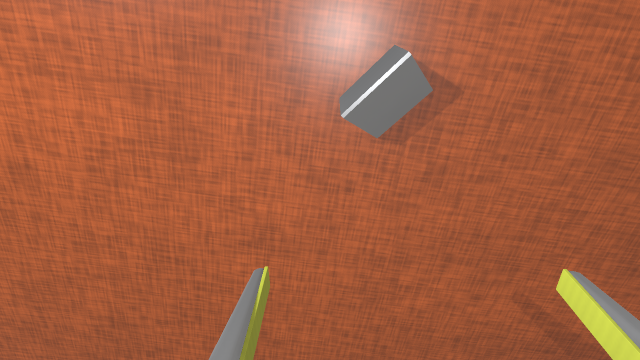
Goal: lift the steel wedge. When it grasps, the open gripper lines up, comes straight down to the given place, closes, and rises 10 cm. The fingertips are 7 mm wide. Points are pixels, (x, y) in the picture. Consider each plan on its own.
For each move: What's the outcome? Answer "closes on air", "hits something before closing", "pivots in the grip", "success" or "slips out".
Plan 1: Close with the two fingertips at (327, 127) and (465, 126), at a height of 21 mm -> slips out
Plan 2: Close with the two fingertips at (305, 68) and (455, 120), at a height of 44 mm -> closes on air
